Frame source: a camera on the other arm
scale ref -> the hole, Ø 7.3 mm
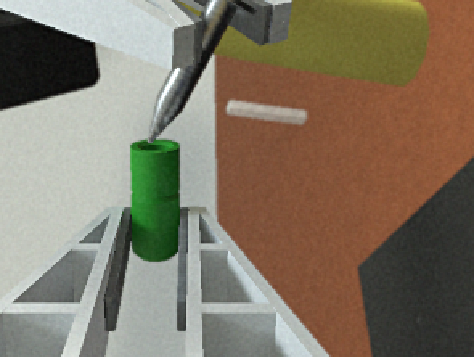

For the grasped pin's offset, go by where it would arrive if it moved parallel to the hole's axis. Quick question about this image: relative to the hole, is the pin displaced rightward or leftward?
It's displaced leftward.

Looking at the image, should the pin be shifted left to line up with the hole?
No

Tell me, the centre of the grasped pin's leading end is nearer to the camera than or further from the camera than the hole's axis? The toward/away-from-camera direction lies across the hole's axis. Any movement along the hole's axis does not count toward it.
Nearer

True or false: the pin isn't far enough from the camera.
True

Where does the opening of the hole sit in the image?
(155, 145)

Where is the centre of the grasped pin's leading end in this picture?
(149, 142)

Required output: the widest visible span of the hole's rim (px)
30 px

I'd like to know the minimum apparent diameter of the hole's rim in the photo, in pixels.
8 px

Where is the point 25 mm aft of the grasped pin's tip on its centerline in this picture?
(214, 20)

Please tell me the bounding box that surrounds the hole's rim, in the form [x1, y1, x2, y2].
[140, 141, 169, 149]

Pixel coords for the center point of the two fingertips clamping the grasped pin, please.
(234, 34)

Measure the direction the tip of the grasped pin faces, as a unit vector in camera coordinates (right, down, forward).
[-0.47, 0.88, 0.10]

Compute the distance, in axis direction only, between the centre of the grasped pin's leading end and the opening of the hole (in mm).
11.6 mm

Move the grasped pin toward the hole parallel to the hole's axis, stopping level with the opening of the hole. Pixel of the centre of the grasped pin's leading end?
(149, 202)
